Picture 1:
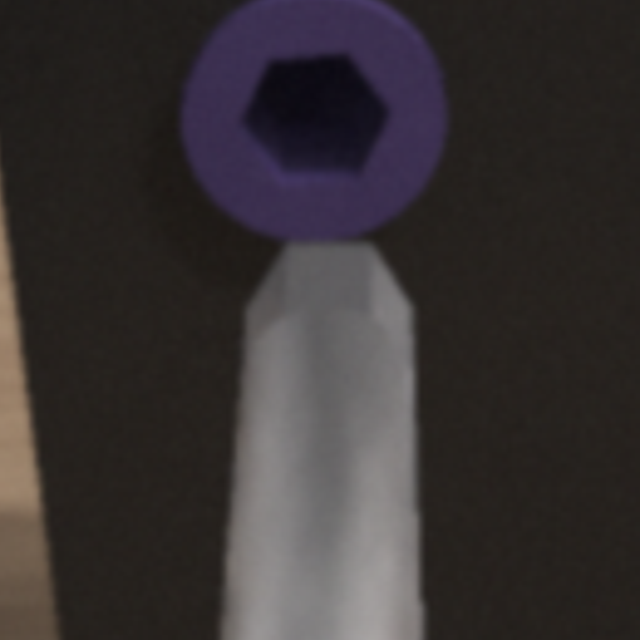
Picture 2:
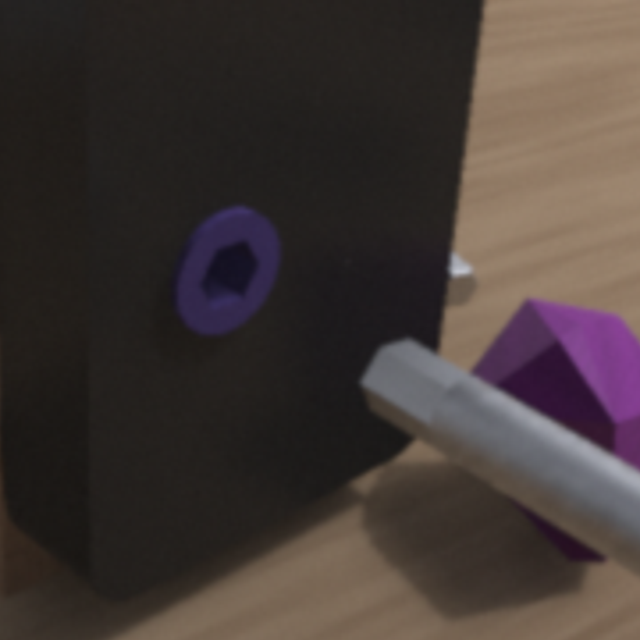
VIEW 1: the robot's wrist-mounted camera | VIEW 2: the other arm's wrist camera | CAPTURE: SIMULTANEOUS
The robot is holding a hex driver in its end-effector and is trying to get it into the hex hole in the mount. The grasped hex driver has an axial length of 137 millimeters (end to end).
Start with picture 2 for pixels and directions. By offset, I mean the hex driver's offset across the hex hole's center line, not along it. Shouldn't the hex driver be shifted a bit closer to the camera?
Yes
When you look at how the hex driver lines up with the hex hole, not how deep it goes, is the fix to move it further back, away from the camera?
No
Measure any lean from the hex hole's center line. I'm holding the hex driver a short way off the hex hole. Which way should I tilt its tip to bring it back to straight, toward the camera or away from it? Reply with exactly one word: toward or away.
toward
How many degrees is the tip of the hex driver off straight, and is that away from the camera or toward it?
2°, away from the camera
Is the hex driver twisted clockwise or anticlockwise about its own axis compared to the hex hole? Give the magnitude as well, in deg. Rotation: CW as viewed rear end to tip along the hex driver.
5 deg clockwise
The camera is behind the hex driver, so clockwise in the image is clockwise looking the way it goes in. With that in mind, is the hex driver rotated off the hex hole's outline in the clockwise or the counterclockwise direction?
It's rotated off in the clockwise direction.
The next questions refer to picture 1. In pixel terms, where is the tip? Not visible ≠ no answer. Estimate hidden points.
x=329, y=305
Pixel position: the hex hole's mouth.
x=314, y=119
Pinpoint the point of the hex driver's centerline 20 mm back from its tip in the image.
x=325, y=477
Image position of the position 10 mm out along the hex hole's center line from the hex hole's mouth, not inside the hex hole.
x=319, y=185
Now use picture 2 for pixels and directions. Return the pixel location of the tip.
x=386, y=372
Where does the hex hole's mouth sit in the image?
x=230, y=274
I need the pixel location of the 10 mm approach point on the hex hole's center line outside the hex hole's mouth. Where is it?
x=292, y=310
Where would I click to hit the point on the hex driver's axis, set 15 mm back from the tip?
x=495, y=437
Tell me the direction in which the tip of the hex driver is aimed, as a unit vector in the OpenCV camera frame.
[-0.73, -0.40, 0.56]
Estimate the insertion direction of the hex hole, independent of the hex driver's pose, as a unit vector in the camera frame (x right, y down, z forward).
[-0.75, -0.40, 0.53]
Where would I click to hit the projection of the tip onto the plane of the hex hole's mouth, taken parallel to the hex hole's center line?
x=230, y=281
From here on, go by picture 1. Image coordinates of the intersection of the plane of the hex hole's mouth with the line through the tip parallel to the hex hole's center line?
x=316, y=135
